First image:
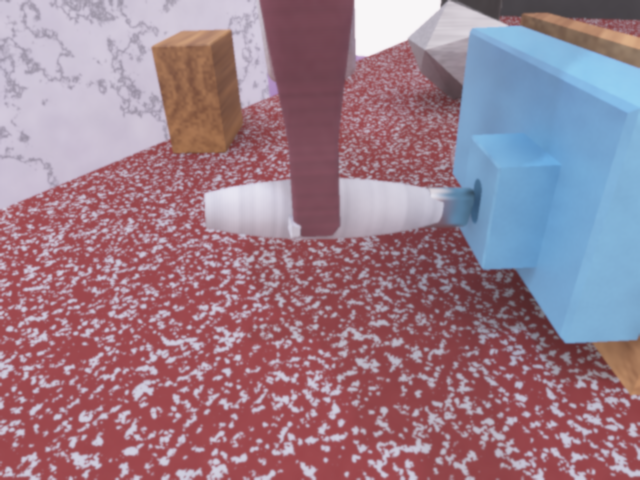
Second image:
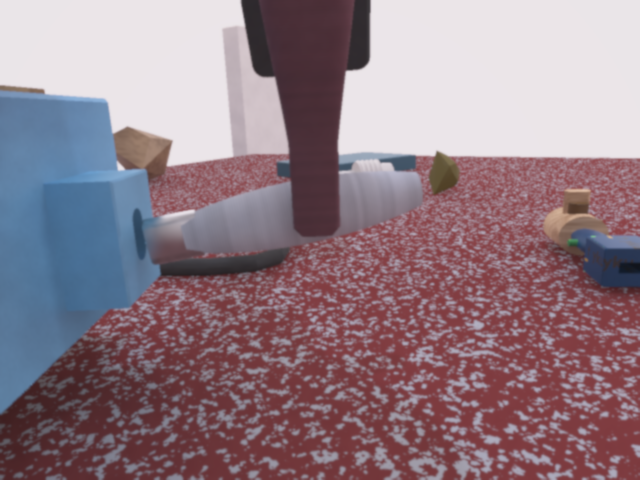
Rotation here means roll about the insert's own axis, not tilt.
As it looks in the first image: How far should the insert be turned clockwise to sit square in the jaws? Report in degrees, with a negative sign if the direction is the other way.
-9.2
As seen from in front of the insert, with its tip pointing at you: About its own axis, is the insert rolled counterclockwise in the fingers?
Yes
